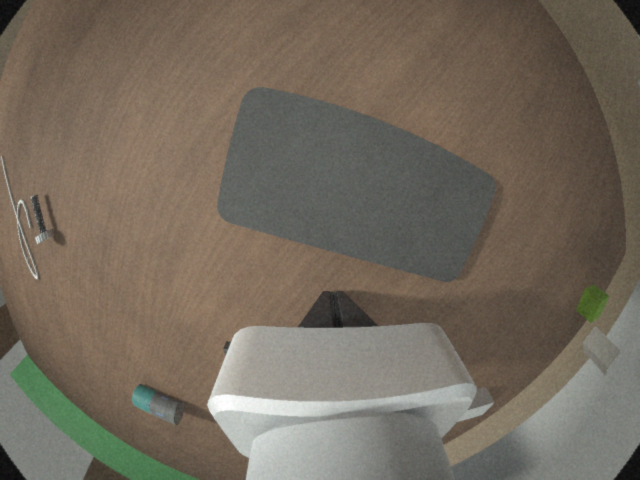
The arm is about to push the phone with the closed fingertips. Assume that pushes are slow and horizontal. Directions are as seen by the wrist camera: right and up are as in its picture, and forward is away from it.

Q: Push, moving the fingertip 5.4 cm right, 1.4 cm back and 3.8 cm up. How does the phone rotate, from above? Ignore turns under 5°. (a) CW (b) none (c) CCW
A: c
